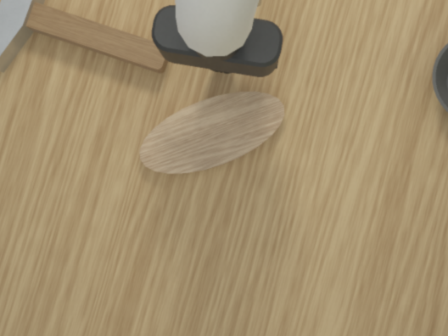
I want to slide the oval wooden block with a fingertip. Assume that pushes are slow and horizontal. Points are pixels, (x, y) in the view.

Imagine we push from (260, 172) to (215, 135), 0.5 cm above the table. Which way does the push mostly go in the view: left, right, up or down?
left

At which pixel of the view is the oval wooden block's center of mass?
(212, 132)

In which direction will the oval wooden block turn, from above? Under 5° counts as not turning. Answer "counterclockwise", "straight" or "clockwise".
straight
